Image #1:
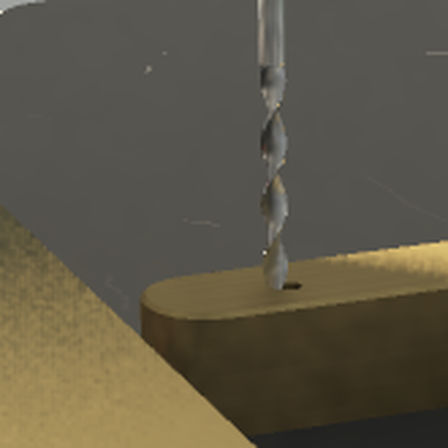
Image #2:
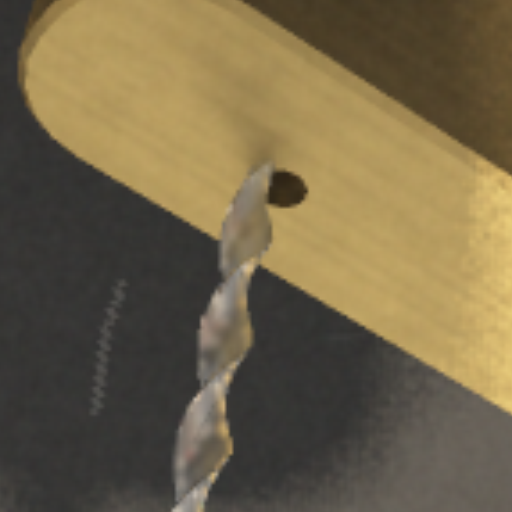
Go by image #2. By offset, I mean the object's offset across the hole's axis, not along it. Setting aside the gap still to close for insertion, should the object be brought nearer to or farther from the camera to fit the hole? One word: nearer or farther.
farther

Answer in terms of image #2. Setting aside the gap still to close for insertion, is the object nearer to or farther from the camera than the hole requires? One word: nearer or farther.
nearer

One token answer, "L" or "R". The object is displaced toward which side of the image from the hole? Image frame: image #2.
L

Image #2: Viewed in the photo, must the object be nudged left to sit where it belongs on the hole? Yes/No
No

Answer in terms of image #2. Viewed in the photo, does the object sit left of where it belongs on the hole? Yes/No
Yes
